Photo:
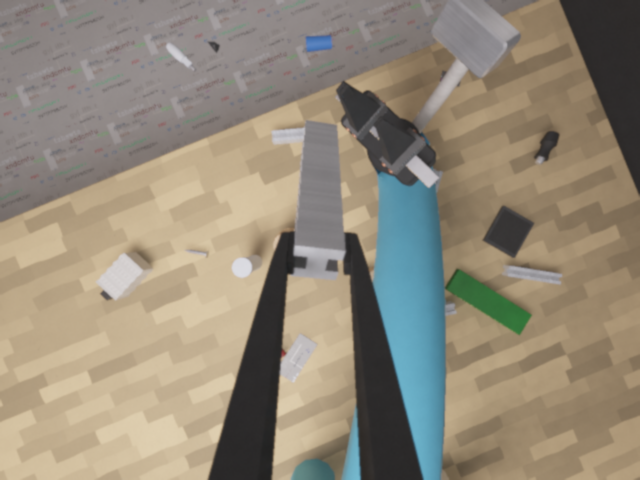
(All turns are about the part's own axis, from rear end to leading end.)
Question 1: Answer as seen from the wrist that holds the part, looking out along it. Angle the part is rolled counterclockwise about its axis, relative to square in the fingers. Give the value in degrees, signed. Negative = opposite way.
-8
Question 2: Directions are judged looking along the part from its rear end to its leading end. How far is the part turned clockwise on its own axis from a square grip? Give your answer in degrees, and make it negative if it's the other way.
8
